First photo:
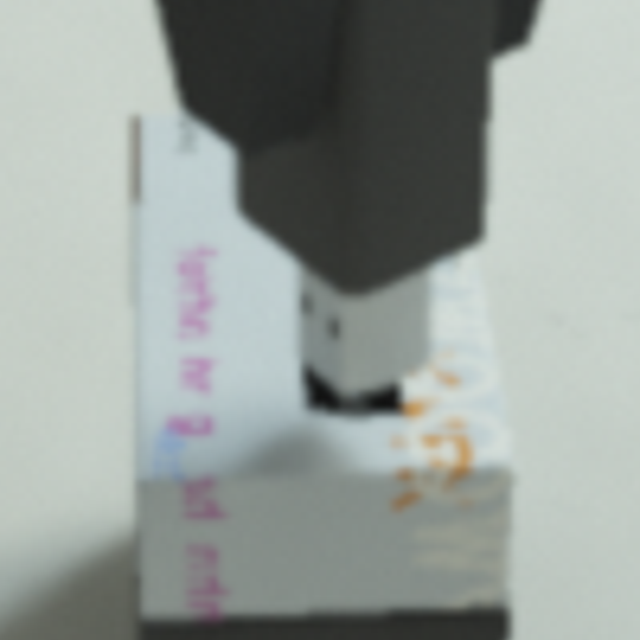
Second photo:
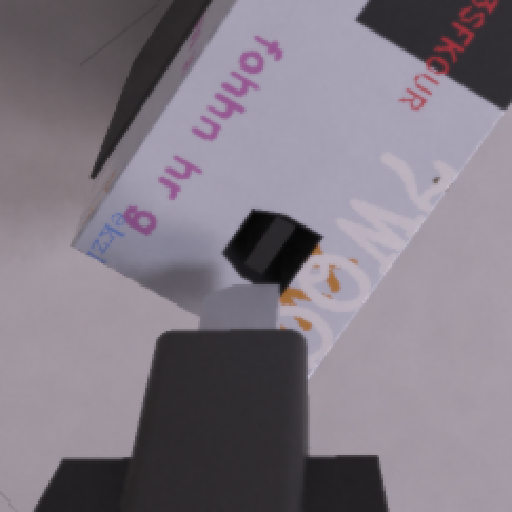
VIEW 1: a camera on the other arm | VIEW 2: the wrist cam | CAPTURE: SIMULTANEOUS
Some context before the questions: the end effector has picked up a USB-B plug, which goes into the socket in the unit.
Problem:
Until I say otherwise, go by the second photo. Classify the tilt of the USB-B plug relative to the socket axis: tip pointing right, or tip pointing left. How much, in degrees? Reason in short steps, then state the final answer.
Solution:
Tip at (242, 319)
20 mm back along its center line: (226, 460)
If it were straight, that would be at (226, 460)
The difference has a component of 0.0 px left
At about 12.13 px/mm, that's 0.0 / 12.13 = 0.0 mm
Its tail end leans asin(0.0 / 20) = 0° that way
Answer: 0 deg
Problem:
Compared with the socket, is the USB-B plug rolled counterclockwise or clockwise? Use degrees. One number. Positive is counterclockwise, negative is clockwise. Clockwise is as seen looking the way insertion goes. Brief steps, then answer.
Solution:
Across its tip, its midline runs from (205, 320) to (280, 319)
Matched to the socket, that would run from (210, 301) to (274, 337)
So it's rolled about 33° counterclockwise
Answer: 33
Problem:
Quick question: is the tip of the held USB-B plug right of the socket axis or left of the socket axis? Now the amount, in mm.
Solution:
Left, 1.9 mm
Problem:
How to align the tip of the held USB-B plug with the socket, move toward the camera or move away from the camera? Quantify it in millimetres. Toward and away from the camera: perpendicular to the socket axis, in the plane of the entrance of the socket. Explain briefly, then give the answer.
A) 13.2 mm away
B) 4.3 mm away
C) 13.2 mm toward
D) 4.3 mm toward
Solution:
The second photo: tip at (242, 319), socket at (269, 249)
The first photo: tip at (359, 359), socket at (351, 383)
Let g be the gap along the axis, d the offset away from the second photo's camera, and s the offset to the right in the second photo
s ≈ -1.9 mm
In the second photo it looks 6.7 mm out along the axis: 0.51 g + 0.86 d + 0.01 s = 6.7
In the first photo it looks 1.8 mm out along the axis: 0.78 g - 0.53 d + 0.32 s = 1.8
Solving: g = 6.0 mm, d = 4.3 mm
Answer: D
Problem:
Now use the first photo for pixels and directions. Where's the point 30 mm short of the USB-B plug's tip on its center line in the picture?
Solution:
(360, 12)
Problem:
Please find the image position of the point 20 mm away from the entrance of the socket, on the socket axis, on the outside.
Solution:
(352, 169)
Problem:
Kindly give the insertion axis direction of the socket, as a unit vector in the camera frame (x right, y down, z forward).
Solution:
[0.05, 0.76, 0.65]
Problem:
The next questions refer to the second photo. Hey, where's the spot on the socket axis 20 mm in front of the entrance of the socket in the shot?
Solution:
(258, 372)
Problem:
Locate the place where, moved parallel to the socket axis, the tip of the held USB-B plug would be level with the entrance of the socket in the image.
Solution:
(246, 285)
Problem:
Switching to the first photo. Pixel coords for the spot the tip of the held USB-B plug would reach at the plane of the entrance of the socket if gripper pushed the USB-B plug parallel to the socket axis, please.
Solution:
(358, 422)
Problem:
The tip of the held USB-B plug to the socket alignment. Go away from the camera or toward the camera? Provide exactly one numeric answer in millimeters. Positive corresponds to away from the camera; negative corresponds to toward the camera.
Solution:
4.7
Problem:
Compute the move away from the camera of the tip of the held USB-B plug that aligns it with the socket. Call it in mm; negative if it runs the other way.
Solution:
4.7
